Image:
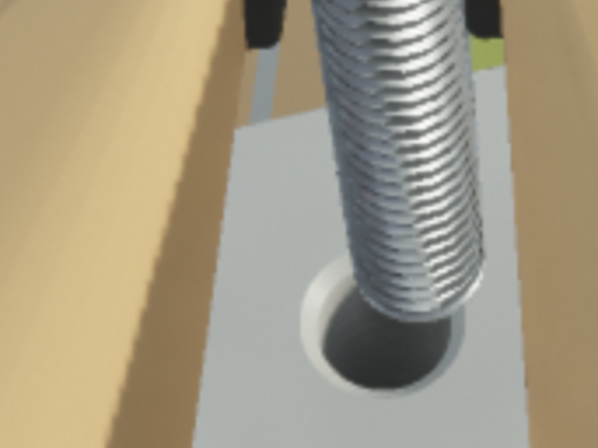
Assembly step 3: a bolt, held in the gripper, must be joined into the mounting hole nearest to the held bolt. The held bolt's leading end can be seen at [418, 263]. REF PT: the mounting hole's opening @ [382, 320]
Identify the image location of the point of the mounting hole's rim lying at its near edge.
[390, 383]
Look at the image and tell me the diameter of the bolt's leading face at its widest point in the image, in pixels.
131 px
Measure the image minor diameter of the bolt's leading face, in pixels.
119 px
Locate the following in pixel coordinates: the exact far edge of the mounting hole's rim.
[375, 259]
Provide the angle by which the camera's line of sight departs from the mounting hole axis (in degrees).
27 degrees
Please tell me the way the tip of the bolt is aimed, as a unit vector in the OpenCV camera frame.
[0.10, 0.66, 0.74]
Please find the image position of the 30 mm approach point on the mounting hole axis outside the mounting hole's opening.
[359, 153]
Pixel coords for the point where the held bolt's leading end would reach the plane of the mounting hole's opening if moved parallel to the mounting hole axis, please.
[425, 324]
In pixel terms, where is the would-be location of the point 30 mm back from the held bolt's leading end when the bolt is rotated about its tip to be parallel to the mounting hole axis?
[398, 82]
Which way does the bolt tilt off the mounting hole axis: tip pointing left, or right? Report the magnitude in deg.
0 degrees
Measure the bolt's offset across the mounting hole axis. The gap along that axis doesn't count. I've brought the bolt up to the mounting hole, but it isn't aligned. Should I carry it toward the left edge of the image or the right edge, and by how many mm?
The left edge, 4 mm
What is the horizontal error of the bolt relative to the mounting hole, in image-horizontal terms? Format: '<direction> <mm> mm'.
right 4 mm
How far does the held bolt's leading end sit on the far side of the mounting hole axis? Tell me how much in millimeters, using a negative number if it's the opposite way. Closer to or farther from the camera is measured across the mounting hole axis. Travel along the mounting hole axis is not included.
-1
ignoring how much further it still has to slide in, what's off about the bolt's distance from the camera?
it's too close
